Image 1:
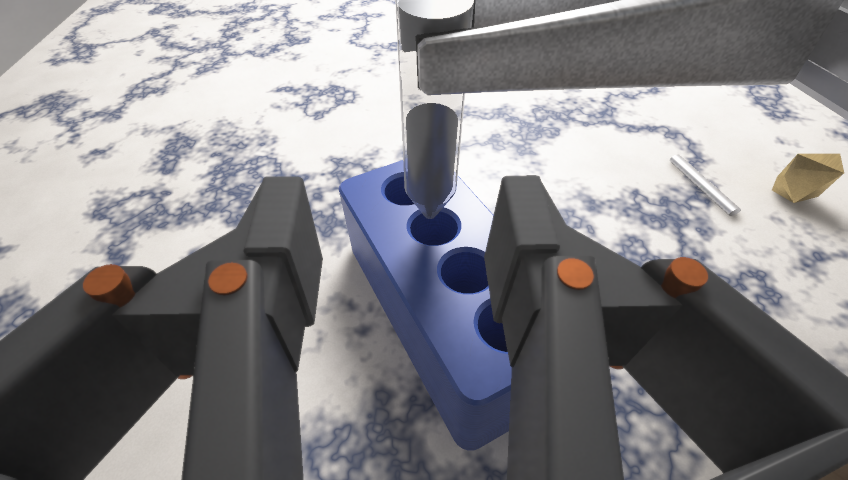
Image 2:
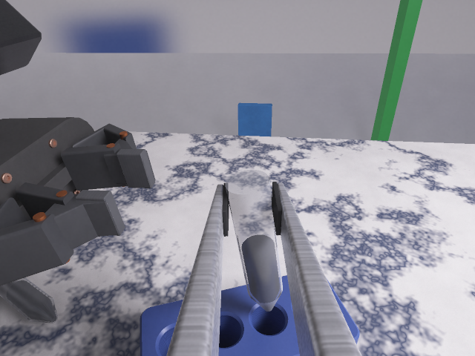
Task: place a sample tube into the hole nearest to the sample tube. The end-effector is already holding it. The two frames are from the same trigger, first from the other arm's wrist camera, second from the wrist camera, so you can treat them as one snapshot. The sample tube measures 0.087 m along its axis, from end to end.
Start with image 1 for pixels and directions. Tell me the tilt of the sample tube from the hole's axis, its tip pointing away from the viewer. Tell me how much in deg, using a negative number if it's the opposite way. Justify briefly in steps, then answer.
If it were straight, the sample tube would be seen about 45° from end-on
It's seen about 38° from end-on
Its upper end leans 45 - 38 = 7° toward the viewer, so its tip points away from the viewer
Final answer: +7
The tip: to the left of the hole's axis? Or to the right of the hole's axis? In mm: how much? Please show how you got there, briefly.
Tip at (429, 214), hole at (433, 225)
Gap along the axis ≈ 6.8 mm
Pushed straight in, it lands at (430, 225)
Its miss has a component of 3.7 px to the left
Scale that way ≈ 2.43 px/mm
Offset = 3.7 / 2.43 = 1.5 mm
Final answer: Left, 1.5 mm
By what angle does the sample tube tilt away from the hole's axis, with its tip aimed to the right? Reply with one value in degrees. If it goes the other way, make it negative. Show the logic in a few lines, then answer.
Tip at (429, 214)
50 mm back along its center line: (432, 115)
If it were straight, that would be at (427, 103)
The difference has a component of 4.7 px to the right
At about 3.18 px/mm, that's 4.7 / 3.18 = 1.5 mm
Its upper end leans asin(1.5 / 50) = 2° that way, so its tip points to the left
Final answer: -2
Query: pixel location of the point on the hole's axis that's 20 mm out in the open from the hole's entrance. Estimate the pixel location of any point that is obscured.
(433, 188)
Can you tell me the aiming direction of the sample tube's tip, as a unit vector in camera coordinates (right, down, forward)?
[0.00, 0.58, 0.81]
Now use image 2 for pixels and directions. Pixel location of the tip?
(268, 307)
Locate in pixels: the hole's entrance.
(268, 317)
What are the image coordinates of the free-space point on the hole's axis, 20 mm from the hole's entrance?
(269, 294)
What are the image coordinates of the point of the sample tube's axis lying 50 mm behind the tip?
(257, 243)
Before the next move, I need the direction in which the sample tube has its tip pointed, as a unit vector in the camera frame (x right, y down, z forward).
[0.15, 0.84, 0.52]
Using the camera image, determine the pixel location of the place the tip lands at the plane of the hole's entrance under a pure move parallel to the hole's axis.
(268, 315)
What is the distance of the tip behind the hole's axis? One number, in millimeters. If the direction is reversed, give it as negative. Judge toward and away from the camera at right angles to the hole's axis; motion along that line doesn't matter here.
+1.5
